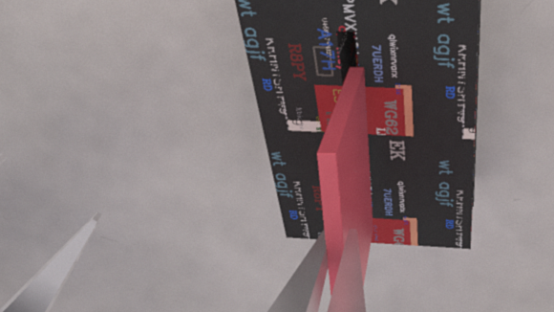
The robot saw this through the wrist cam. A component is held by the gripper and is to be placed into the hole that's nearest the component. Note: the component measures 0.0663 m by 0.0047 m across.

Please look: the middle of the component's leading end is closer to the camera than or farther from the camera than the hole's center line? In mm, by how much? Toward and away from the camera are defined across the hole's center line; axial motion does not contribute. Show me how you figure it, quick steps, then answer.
Leading end at x=362, y=153, hole at x=354, y=115
Gap along the axis ≈ 7.8 mm
Pushed straight in, it lands at x=366, y=139
Its miss has a component of 19.5 px farther from the camera
Scale that way ≈ 2.14 px/mm
Offset = 19.5 / 2.14 = 9.1 mm
Answer: Farther, 9.1 mm

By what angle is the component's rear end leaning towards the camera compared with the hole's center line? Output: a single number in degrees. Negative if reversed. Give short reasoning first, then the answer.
If it were straight, the component would be seen about 43° from end-on
It's seen about 33° from end-on
Its rear end leans 43 - 33 = 10° closer to the camera, so its leading end points farther from the camera
Answer: 10

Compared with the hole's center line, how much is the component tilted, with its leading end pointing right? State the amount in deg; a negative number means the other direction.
-2
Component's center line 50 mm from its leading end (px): x=338, y=252
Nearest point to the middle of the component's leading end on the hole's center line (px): x=349, y=128
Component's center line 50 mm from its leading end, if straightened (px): x=326, y=273
